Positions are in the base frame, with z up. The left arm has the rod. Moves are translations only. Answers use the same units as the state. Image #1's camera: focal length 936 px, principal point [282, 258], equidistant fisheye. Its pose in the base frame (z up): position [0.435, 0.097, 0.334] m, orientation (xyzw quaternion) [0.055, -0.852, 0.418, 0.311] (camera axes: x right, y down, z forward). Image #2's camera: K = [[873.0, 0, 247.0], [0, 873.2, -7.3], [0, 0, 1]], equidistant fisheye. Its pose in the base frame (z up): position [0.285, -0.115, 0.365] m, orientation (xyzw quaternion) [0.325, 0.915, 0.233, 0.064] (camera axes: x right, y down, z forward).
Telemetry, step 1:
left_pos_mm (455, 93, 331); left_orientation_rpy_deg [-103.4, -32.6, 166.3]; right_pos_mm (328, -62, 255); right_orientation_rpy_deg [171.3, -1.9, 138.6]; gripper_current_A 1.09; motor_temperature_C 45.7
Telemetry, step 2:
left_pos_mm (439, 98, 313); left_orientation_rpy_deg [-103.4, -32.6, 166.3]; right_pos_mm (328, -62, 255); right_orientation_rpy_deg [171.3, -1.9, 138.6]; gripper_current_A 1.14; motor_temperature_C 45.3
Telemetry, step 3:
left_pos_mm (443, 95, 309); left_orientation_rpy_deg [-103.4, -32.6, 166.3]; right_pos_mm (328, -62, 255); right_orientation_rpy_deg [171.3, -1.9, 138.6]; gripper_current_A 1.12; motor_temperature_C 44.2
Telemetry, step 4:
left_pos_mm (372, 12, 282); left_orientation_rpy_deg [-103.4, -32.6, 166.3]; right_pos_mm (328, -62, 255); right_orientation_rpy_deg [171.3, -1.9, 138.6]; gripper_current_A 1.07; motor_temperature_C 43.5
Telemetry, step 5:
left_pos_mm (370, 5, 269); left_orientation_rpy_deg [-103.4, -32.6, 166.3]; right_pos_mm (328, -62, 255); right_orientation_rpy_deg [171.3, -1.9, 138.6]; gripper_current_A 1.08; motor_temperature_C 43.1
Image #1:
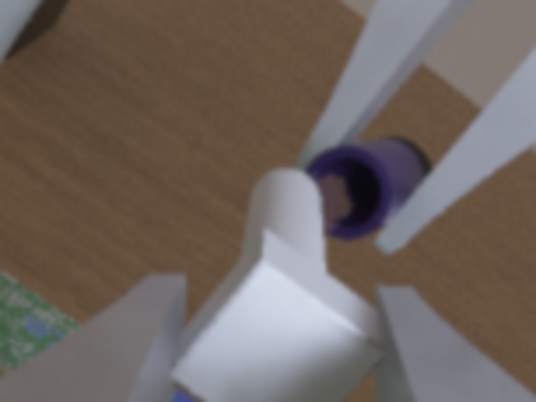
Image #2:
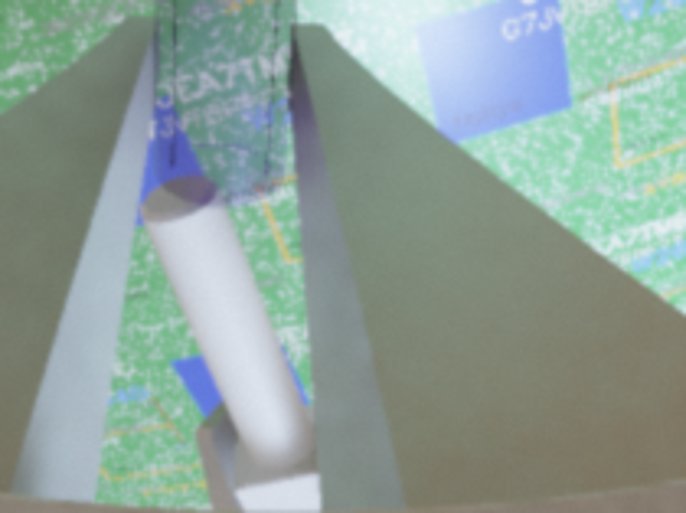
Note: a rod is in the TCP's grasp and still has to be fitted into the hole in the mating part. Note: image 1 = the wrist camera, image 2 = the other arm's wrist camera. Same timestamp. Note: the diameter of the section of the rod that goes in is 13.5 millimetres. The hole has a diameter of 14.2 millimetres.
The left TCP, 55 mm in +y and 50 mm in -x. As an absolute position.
(320, 60, 269)

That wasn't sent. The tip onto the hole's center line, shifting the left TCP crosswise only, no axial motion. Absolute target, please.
(365, 9, 276)
